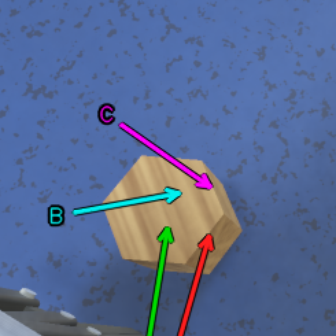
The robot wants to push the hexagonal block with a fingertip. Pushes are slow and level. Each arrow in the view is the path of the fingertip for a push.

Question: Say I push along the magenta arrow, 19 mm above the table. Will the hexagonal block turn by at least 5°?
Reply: Yes.
